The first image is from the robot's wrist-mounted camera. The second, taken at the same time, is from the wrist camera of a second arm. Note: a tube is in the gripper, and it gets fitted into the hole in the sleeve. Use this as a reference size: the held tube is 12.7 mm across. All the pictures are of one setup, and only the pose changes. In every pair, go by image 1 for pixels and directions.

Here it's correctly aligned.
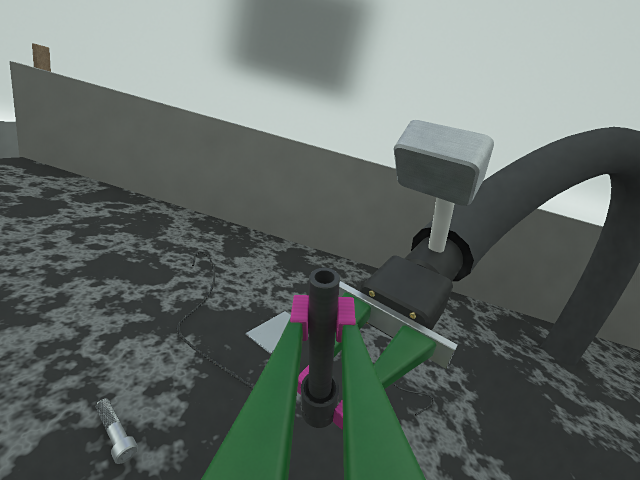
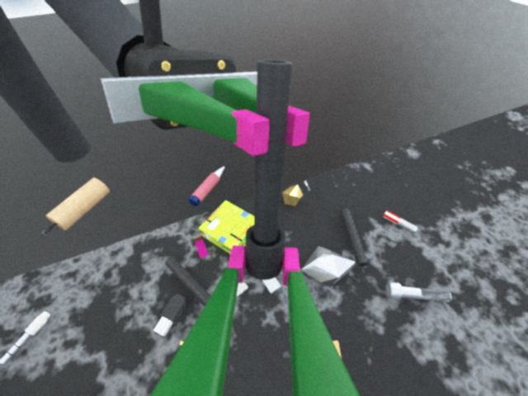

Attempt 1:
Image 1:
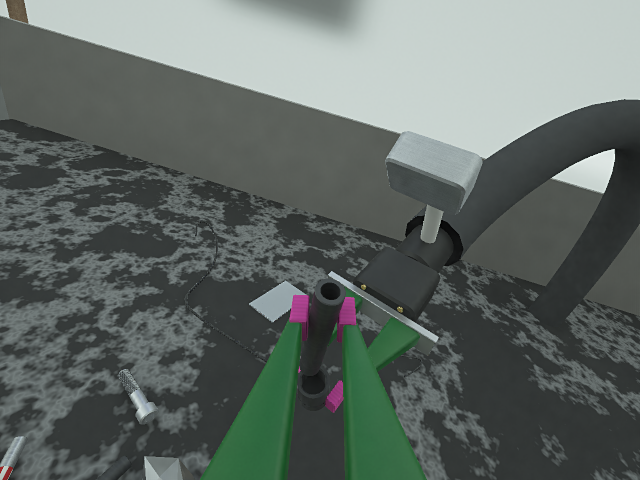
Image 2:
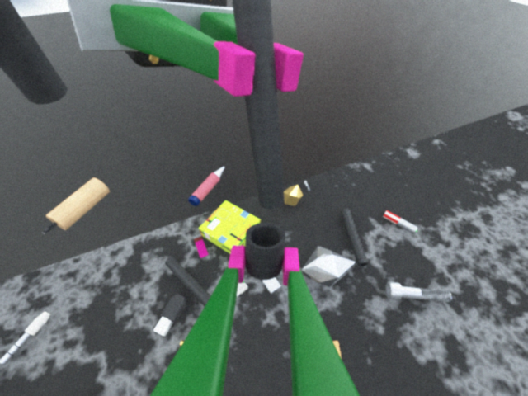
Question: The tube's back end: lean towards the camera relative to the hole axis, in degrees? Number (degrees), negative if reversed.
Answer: 5

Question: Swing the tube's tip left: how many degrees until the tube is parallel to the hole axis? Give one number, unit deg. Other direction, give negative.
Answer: -6

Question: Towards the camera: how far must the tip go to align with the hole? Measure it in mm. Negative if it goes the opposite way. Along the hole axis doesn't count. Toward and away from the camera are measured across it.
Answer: 1

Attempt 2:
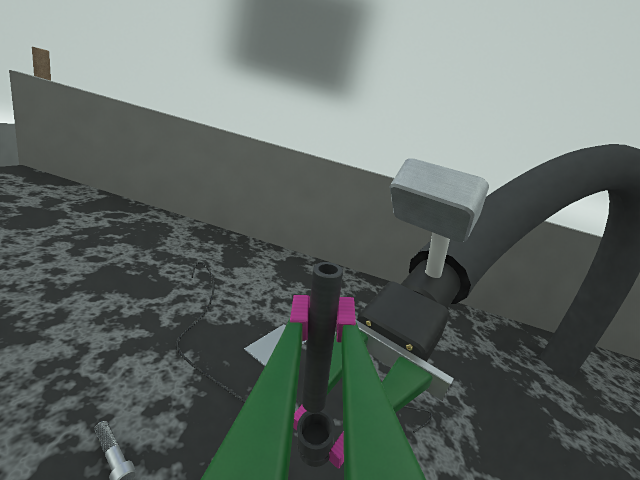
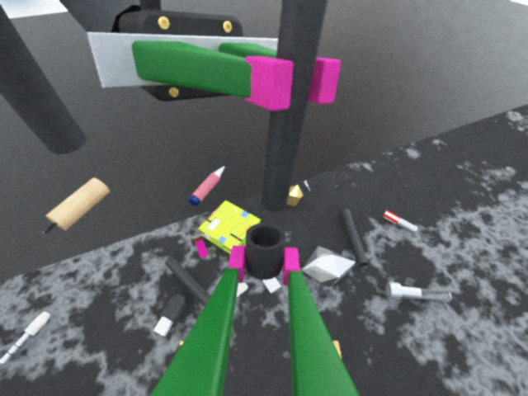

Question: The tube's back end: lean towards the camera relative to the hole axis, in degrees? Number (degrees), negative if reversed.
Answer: -9

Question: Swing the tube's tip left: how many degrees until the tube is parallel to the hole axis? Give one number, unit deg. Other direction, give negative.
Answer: -3

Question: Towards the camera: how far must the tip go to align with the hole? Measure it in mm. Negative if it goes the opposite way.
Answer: 3

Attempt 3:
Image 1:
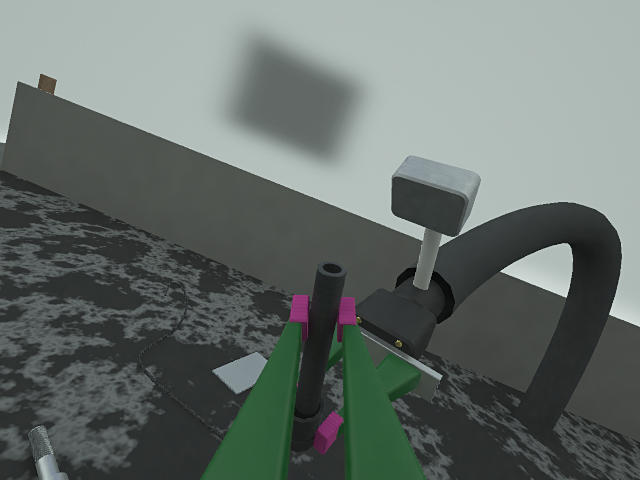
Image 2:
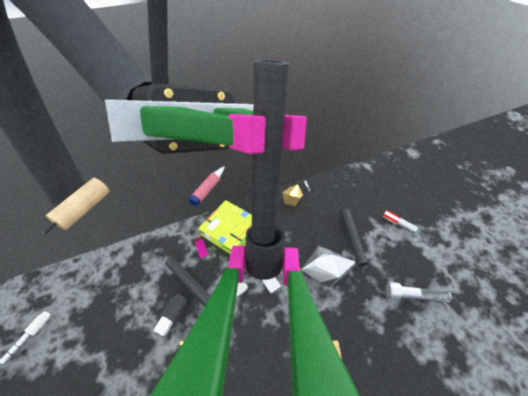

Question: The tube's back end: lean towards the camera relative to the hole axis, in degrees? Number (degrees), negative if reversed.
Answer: 0

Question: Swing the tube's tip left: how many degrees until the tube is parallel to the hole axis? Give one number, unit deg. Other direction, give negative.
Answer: 0

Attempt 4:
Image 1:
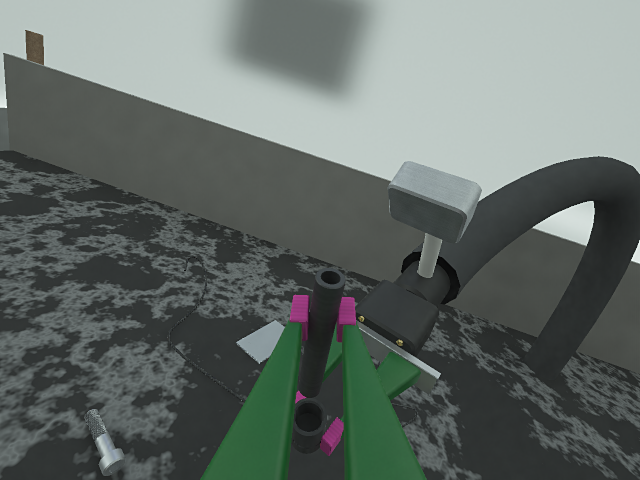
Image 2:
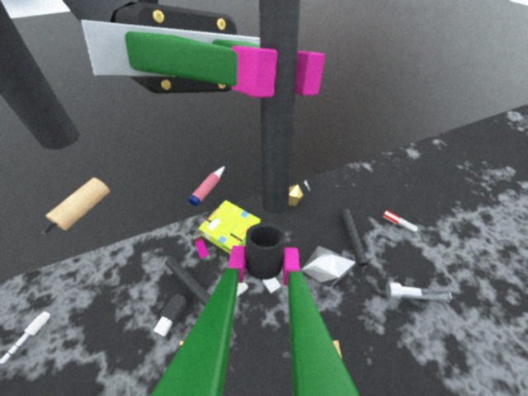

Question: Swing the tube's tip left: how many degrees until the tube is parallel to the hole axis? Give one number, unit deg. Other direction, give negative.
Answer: -3

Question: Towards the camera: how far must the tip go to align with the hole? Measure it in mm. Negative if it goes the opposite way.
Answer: 5
